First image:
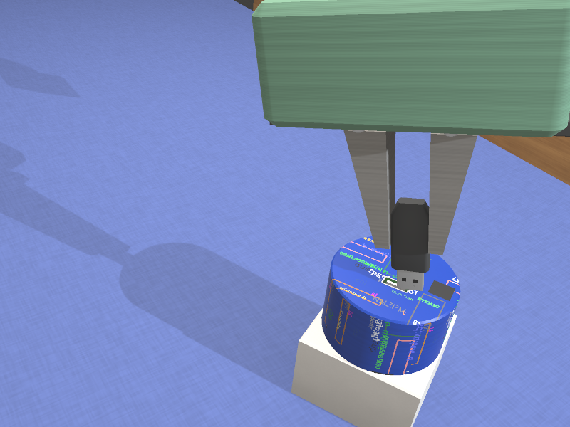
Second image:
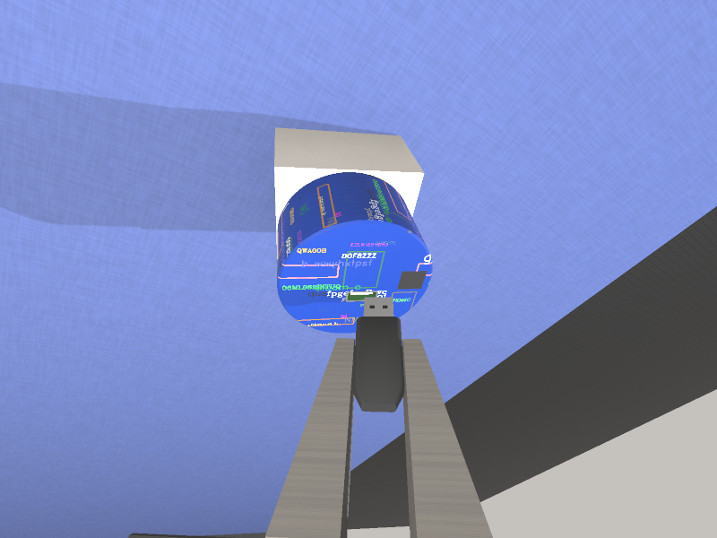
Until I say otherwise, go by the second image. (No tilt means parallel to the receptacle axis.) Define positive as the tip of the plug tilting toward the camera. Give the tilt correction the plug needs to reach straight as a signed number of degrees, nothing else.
4

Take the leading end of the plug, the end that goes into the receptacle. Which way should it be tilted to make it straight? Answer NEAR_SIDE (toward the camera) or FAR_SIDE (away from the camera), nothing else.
NEAR_SIDE

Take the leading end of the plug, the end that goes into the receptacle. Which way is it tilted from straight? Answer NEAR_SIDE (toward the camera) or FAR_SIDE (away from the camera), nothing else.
FAR_SIDE

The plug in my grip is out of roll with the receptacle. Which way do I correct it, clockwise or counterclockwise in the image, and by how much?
Clockwise, by 10°.

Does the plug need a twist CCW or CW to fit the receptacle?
It needs a 10° twist CW.

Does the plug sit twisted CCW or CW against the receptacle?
It sits twisted 10° CCW.

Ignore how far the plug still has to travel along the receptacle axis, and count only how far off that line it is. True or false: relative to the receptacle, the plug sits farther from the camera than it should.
True

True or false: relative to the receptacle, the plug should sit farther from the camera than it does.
False

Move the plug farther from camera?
No

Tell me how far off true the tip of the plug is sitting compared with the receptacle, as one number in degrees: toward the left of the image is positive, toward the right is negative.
-12°

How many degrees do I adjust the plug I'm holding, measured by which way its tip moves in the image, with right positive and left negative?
-12°

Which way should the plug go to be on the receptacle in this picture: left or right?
left

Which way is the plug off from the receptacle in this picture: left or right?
right

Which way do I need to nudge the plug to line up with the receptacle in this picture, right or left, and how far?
Left, 6.4 mm
